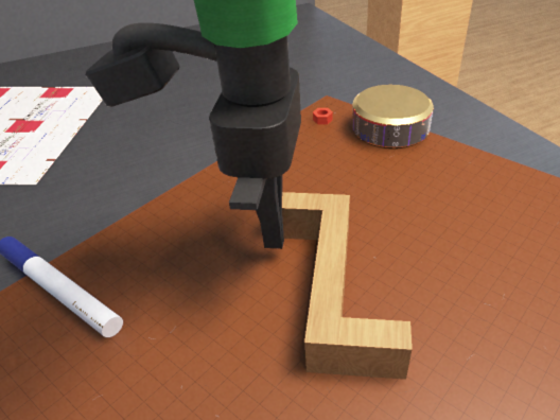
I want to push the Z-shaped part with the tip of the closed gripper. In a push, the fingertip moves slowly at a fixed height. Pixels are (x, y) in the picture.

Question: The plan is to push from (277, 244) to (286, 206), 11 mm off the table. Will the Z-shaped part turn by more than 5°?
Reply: Yes.
